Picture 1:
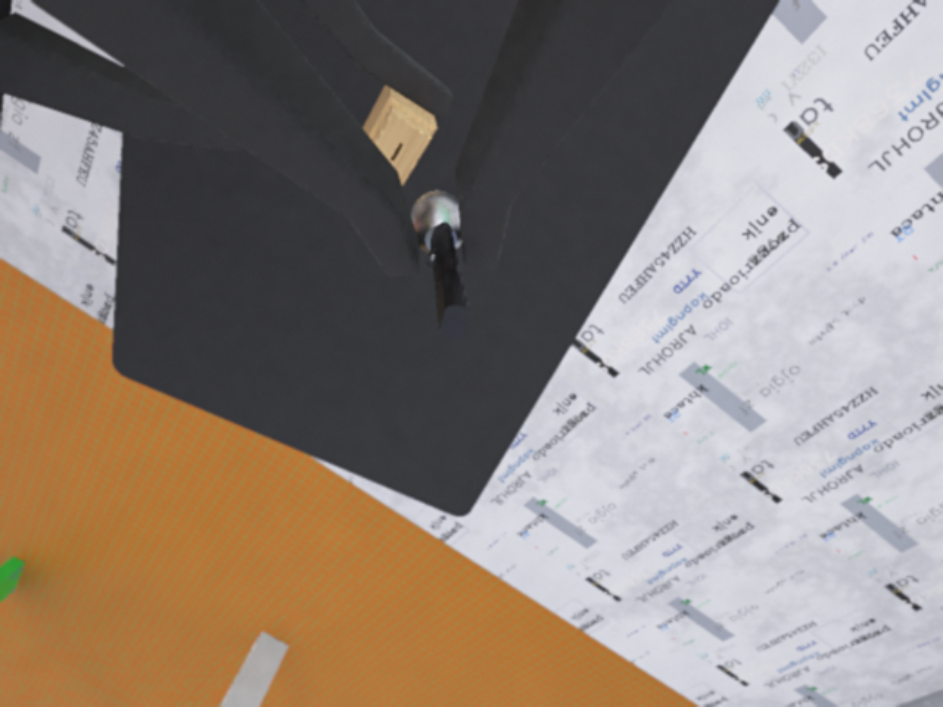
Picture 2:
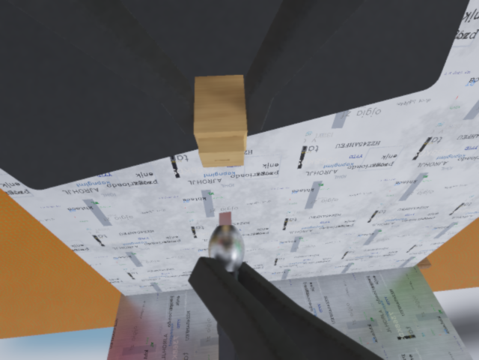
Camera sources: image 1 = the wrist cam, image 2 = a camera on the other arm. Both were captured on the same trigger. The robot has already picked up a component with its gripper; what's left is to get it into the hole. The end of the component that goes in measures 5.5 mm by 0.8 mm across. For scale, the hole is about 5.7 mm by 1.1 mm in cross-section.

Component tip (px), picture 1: (434, 199)
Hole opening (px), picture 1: (396, 152)
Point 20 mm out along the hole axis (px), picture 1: (397, 178)
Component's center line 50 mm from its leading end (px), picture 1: (451, 306)
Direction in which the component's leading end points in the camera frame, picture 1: [-0.12, -0.65, 0.75]
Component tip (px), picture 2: (225, 212)
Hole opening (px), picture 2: (222, 160)
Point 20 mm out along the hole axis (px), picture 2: (223, 209)
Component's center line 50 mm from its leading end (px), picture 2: (229, 356)
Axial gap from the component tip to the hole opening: 18.2 mm
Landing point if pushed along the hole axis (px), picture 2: (224, 171)
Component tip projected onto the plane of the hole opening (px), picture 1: (430, 174)
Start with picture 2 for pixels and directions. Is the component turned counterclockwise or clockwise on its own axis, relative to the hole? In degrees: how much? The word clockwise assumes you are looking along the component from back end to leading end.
Counterclockwise, 19°
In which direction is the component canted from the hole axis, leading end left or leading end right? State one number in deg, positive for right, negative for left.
0
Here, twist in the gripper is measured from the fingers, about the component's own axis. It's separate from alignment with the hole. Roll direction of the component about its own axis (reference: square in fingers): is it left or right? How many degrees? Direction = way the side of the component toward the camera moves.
Right, 20°
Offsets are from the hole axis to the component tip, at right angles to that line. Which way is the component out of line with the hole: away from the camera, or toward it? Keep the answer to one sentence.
It is out of line away from the camera.
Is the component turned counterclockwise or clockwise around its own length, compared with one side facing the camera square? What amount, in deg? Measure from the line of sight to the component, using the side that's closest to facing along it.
Can't tell exactly from this view: probably between 7° clockwise and 29° counterclockwise. A closer look or another angle would help.
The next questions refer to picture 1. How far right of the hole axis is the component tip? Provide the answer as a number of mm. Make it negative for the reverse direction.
9.3
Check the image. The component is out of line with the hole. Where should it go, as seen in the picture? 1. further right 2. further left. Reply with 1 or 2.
2
